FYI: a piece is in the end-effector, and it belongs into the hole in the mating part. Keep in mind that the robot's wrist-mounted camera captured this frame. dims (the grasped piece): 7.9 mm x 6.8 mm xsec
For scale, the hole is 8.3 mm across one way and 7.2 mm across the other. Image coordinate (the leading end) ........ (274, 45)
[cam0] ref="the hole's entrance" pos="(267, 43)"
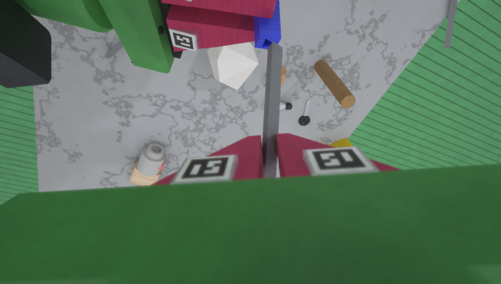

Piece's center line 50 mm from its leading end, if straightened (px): (278, 139)
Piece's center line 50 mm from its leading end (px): (269, 141)
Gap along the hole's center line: 9.8 mm
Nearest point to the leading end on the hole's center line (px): (268, 59)

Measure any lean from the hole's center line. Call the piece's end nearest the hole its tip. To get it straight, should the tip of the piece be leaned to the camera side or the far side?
Lean it 5° to the far side.

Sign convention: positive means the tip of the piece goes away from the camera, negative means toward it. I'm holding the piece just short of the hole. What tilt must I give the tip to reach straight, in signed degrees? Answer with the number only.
5

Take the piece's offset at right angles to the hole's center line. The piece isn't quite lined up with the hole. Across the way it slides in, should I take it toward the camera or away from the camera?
away

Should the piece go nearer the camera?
No
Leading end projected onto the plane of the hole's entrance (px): (273, 28)

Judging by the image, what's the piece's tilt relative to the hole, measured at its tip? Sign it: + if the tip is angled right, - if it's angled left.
5°
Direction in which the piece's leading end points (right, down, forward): [0.07, -0.99, 0.15]
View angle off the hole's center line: 55°
